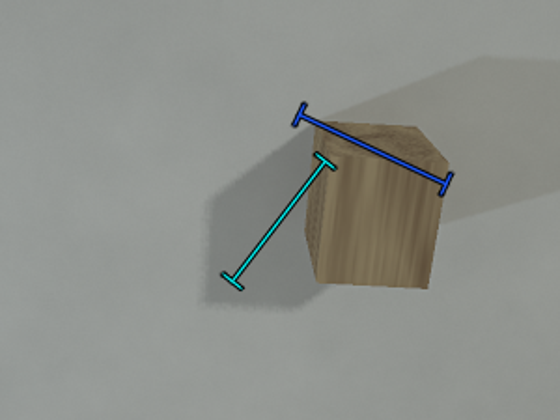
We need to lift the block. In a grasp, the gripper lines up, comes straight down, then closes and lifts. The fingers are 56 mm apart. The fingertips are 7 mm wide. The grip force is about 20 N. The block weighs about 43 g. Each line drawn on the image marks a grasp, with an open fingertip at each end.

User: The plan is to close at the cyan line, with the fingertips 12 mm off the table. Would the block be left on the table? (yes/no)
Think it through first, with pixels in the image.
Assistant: Open fingertips: [232, 281] and [325, 161]
Way in: a finger hits the block at [361, 182].
Answer: yes
